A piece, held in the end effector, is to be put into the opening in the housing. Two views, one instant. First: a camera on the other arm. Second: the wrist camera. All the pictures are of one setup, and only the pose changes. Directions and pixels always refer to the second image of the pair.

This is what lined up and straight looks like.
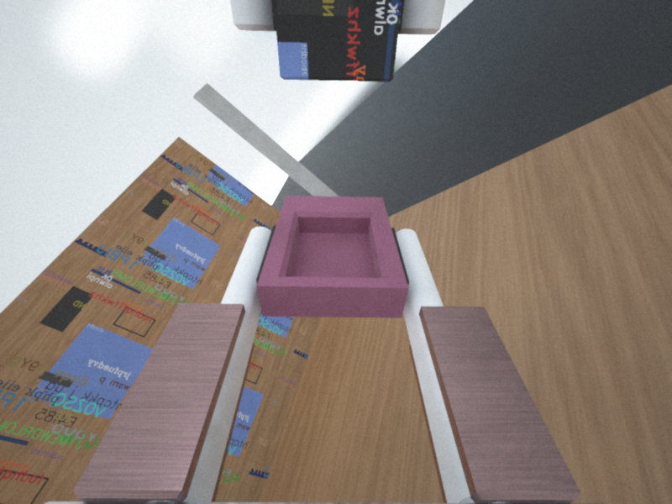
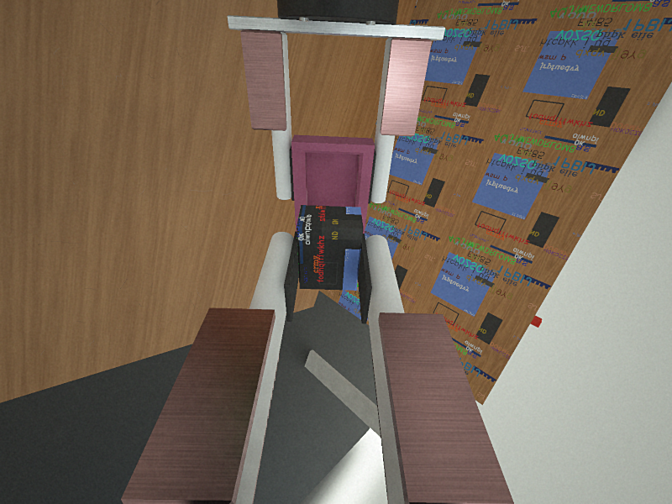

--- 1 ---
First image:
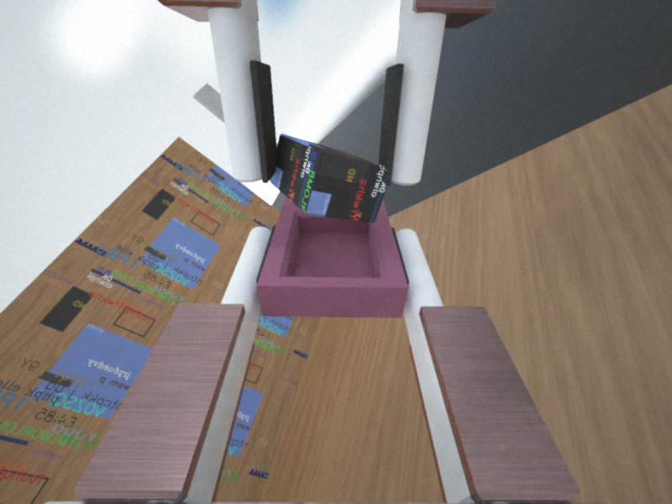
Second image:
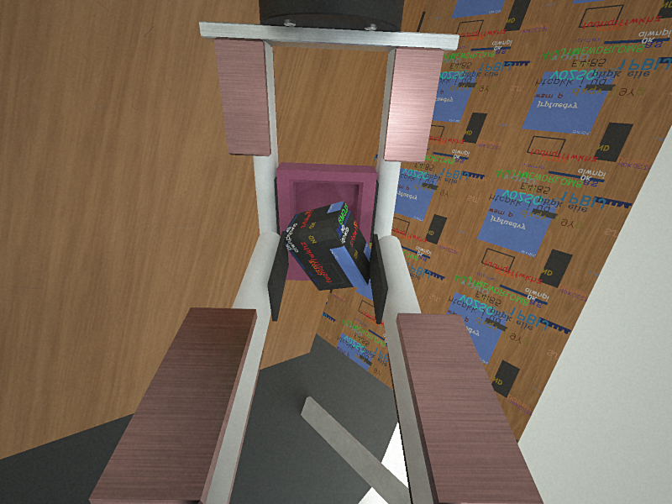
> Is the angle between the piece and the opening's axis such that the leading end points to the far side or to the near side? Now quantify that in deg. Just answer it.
16° to the near side

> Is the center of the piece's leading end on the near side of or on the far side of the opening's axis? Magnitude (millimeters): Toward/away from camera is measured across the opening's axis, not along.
1.0 mm to the near side

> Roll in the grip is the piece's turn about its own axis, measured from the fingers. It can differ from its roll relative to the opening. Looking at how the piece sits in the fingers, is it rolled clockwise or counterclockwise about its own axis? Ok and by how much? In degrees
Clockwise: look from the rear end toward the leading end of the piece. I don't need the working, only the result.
30° counterclockwise
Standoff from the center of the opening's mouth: 18.4 mm

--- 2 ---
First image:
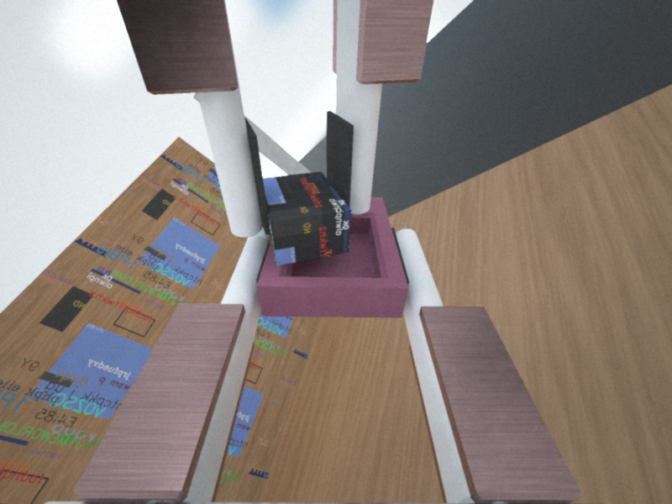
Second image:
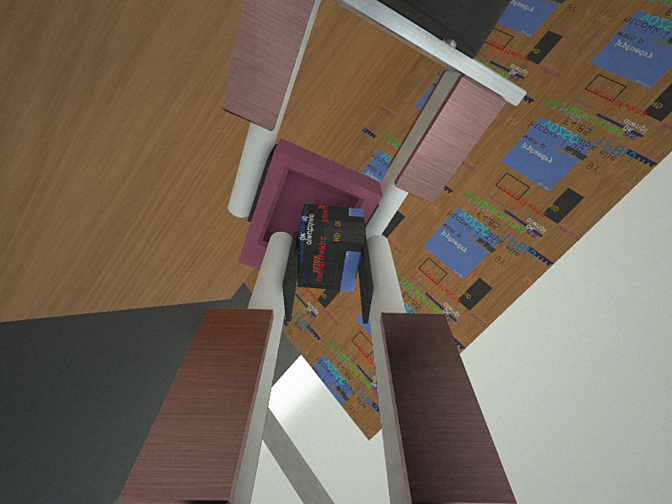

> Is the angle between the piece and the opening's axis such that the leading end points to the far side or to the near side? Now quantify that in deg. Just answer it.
0°

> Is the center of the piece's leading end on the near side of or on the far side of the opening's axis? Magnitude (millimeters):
6.3 mm to the far side

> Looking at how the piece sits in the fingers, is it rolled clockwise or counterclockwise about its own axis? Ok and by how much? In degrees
3° clockwise
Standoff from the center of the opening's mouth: 0.8 mm

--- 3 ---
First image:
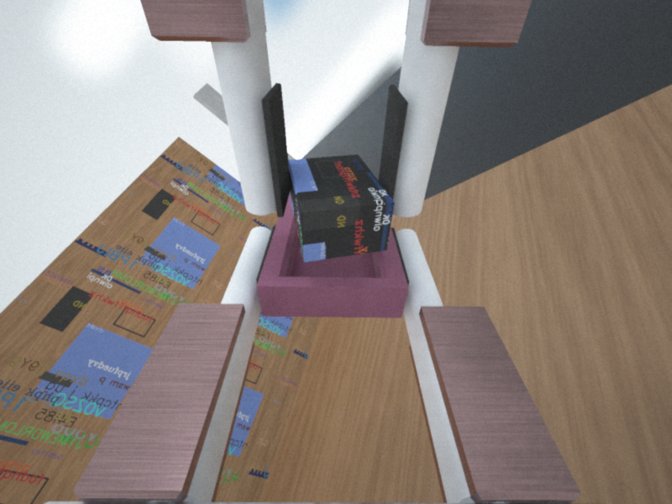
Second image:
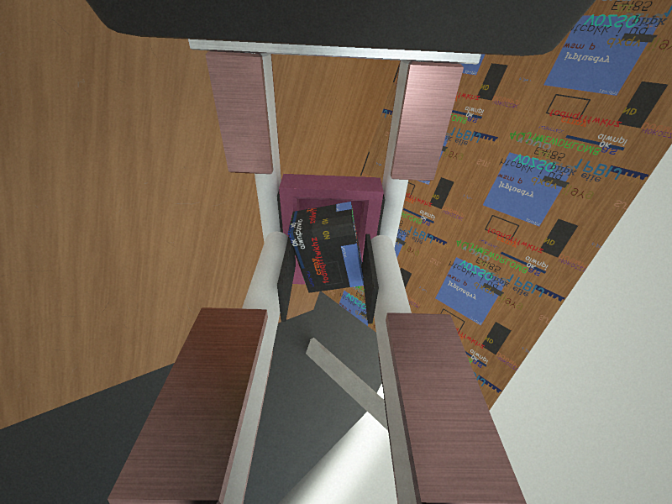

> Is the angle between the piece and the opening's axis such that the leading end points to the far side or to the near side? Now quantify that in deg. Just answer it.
3° to the far side

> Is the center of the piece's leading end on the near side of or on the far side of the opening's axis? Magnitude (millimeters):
8.1 mm to the near side

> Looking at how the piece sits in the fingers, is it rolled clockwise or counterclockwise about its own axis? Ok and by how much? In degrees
13° counterclockwise
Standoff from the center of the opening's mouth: 11.9 mm

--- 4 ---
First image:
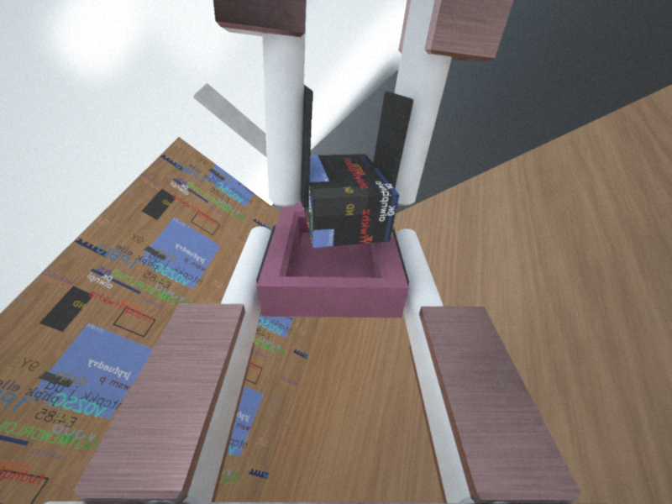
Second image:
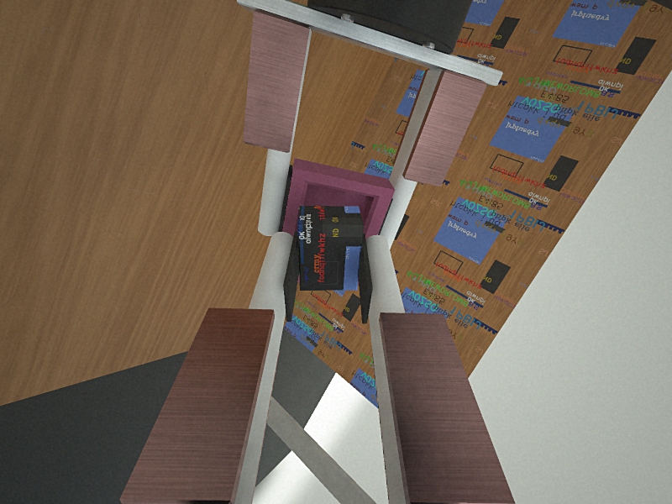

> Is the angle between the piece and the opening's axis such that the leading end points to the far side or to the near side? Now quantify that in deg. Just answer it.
2° to the far side

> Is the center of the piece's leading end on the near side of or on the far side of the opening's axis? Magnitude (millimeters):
0.9 mm to the near side

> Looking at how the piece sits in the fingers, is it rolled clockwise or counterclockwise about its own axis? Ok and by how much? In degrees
0°
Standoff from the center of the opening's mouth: 10.4 mm
